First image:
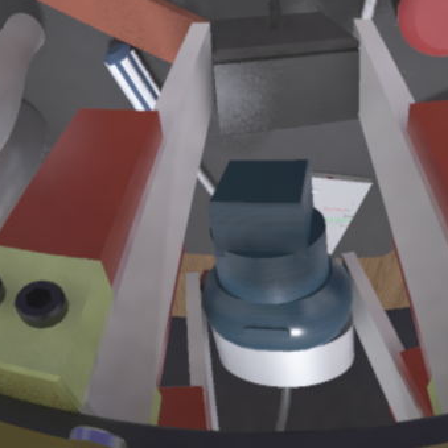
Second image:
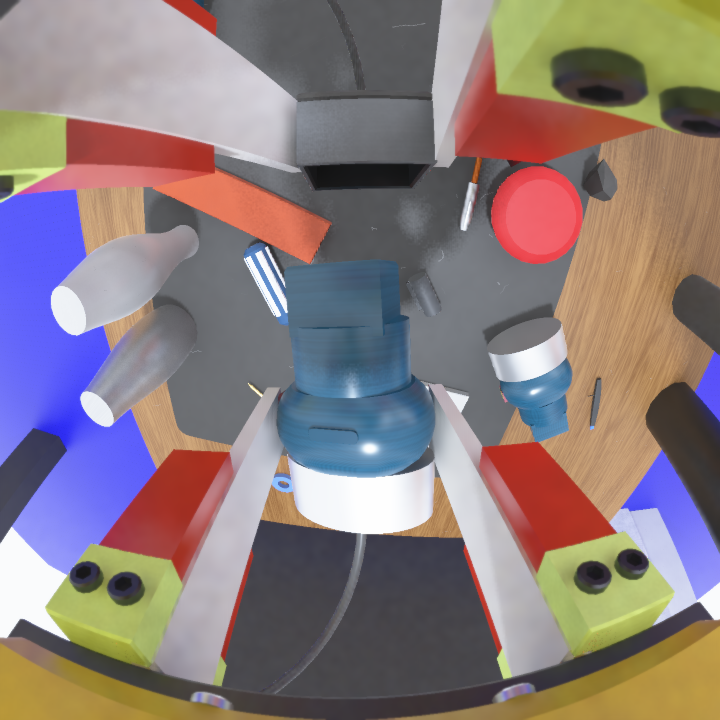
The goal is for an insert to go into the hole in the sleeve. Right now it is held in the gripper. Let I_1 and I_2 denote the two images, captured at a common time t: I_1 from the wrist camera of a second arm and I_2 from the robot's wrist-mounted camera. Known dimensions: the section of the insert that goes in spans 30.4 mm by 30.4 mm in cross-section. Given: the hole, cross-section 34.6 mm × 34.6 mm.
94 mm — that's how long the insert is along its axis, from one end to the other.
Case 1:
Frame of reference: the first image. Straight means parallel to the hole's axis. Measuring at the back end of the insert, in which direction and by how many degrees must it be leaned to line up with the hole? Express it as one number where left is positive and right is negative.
+2°
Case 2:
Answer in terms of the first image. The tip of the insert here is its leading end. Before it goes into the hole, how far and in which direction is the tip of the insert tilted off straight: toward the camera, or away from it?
2° away from the camera
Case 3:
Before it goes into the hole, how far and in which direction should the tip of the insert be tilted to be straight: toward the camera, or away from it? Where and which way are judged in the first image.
2° toward the camera
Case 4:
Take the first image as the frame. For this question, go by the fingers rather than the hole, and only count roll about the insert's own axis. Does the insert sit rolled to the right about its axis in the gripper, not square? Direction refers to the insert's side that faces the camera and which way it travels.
No
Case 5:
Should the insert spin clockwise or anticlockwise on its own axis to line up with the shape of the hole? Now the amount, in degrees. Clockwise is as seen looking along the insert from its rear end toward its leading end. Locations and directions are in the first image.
Clockwise, 17°
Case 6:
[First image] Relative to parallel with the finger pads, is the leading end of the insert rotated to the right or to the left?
Left
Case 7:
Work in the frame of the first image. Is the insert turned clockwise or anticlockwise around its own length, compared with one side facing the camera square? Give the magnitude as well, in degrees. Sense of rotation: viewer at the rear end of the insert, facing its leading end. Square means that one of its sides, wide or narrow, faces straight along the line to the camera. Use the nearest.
Anticlockwise, 13°
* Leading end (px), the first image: [261, 179]
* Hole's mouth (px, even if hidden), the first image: [280, 102]
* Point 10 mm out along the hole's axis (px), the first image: [281, 131]
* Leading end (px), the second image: [345, 263]
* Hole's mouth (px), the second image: [365, 177]
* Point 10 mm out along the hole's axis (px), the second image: [366, 206]
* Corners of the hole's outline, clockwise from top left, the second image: [306, 166], [427, 164], [409, 188], [317, 190]
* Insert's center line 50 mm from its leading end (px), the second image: [354, 404]
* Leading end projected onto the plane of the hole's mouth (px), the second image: [342, 180]
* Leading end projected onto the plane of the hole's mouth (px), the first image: [255, 102]
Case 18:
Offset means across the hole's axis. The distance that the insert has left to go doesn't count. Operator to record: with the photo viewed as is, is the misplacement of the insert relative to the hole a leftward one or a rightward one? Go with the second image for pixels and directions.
Leftward
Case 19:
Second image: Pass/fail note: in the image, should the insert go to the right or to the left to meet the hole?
To the right
